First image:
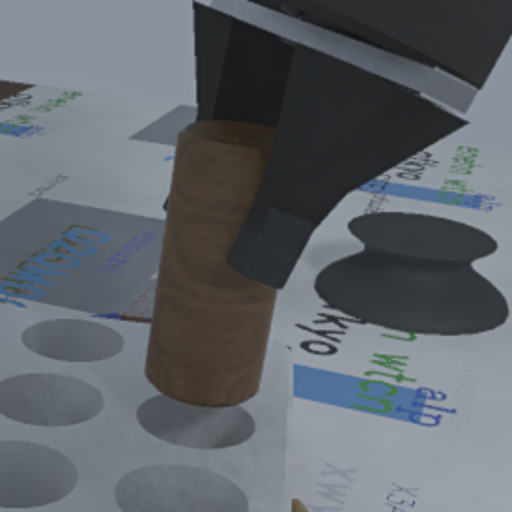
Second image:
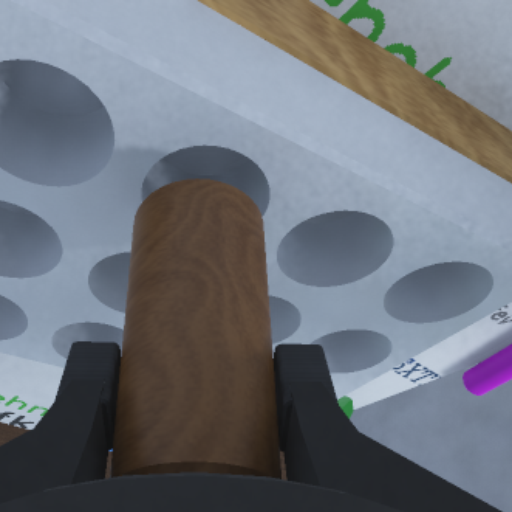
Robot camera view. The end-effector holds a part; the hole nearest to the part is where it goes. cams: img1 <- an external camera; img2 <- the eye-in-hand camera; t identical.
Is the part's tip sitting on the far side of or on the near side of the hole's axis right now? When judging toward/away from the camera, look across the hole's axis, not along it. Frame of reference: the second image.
Near side
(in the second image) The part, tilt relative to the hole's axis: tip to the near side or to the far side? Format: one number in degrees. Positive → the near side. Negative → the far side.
-2
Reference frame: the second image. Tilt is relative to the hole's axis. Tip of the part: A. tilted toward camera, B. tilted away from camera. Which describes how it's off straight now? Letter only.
B
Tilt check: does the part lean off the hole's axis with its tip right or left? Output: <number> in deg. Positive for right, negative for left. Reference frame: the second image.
0
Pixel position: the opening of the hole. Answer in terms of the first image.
[195, 419]
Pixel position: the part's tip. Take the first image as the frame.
[200, 384]
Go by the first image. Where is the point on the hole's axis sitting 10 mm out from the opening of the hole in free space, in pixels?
[199, 386]
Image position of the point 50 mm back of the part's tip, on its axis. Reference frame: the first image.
[230, 204]
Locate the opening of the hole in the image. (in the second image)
[205, 198]
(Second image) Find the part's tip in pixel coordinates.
[198, 225]
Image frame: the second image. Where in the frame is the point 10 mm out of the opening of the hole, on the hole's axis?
[205, 229]
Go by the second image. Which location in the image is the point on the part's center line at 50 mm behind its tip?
[196, 413]
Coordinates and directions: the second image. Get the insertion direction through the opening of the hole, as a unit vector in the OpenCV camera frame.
[0.01, -0.88, 0.47]
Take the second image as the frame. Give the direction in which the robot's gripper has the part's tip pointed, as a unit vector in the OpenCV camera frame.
[0.00, -0.86, 0.51]
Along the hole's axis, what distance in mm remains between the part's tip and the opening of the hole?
9.6 mm
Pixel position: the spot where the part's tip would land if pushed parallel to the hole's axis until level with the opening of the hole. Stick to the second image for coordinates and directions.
[199, 195]
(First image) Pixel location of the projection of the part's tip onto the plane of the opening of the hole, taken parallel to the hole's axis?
[196, 416]
